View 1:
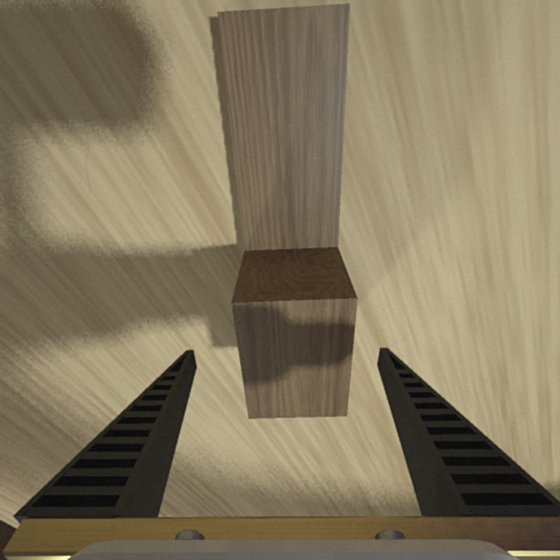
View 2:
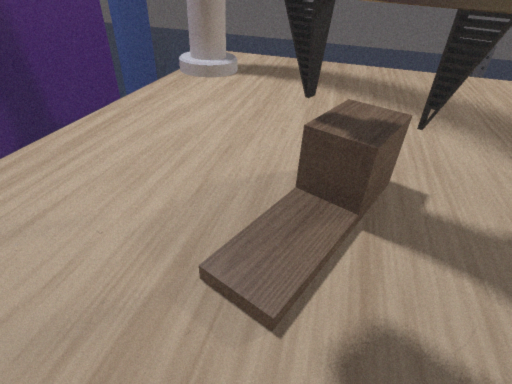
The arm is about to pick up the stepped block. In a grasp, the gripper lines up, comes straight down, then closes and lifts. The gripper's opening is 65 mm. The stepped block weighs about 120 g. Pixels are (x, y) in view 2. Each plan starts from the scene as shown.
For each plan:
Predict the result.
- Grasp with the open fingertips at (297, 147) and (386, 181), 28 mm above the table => It's held firmly, and lifts cleanly.
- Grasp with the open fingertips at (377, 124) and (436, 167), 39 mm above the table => It slips out as the fingers close.
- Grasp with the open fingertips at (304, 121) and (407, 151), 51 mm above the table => It's held firmly, and lifts cleanly.
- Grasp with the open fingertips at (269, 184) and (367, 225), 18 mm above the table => The fingers miss it, and close on air.
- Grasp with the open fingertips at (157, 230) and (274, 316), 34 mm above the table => The fingers miss it, and close on air.
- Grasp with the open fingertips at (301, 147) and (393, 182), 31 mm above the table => It's held firmly, and lifts cleanly.
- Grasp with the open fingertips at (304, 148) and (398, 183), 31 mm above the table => It's held firmly, and lifts cleanly.
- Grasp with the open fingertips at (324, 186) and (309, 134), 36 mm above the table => It slips out as the fingers close.
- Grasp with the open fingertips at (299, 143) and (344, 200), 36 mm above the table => It slips out as the fingers close.
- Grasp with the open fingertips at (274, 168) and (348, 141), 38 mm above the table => A finger hits the stepped block on the way in.
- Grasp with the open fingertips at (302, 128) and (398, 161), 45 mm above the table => It's held firmly, and lifts cleanly.
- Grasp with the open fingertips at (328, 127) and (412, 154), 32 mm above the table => It's held firmly, and lifts cleanly.
